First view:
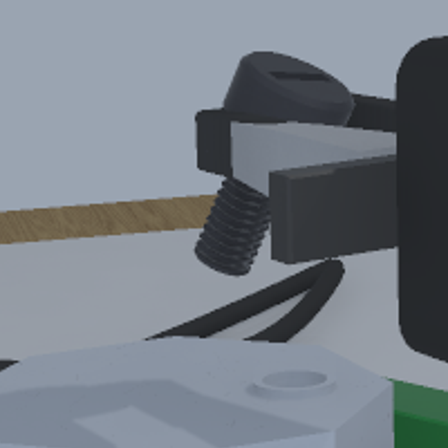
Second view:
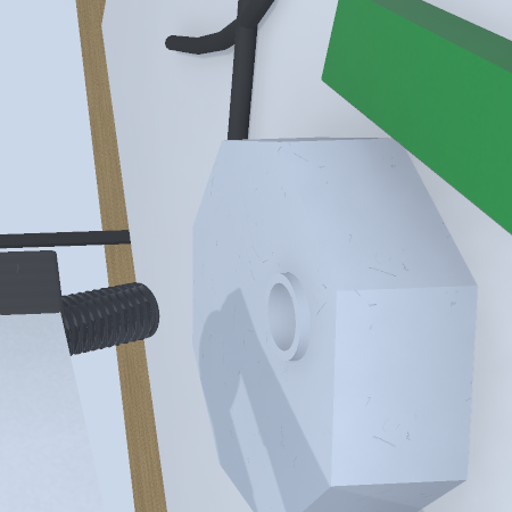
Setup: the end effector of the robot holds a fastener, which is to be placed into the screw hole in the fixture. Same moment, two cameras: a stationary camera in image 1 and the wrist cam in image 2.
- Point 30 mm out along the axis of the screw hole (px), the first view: (290, 227)
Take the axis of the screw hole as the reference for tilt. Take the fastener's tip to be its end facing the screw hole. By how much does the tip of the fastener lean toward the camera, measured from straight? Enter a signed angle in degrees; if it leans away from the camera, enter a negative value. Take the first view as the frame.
-12°
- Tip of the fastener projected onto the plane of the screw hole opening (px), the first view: (225, 375)
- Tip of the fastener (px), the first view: (221, 261)
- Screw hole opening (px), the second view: (281, 316)
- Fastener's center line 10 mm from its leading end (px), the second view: (102, 318)
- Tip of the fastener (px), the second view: (142, 310)
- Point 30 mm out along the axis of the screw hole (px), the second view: (121, 322)
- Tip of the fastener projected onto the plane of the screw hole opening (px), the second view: (253, 305)
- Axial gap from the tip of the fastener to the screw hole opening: 23.1 mm
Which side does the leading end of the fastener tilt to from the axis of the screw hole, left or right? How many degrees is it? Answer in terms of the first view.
24° left
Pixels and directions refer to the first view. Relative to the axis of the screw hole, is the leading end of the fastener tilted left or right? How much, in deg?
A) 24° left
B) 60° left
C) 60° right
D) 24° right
A
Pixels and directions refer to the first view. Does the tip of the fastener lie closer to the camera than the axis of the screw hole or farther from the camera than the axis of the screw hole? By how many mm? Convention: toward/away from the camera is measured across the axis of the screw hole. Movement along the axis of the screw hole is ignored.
4.1 mm farther
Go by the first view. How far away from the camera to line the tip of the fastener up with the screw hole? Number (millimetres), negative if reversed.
-4.1
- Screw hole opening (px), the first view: (294, 379)
